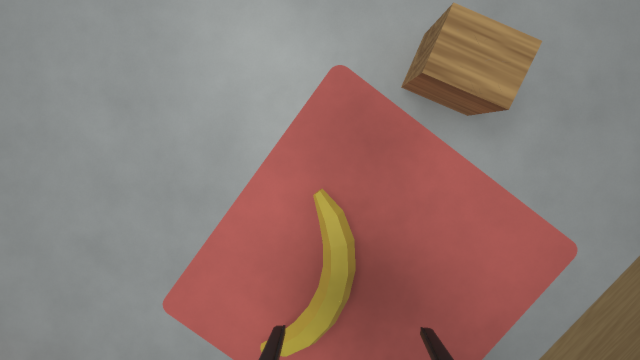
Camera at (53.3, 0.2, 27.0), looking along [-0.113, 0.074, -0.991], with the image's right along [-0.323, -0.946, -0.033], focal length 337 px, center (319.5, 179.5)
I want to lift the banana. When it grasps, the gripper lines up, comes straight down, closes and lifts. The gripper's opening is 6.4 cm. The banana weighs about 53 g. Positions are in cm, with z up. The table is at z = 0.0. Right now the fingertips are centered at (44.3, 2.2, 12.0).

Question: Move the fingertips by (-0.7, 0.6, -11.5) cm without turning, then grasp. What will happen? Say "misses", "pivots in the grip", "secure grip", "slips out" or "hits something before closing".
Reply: secure grip

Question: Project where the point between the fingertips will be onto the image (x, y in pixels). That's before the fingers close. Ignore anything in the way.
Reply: (339, 259)

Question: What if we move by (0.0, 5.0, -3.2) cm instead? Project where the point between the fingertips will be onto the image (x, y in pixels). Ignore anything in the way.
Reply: (266, 323)

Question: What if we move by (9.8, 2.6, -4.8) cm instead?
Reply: (253, 148)
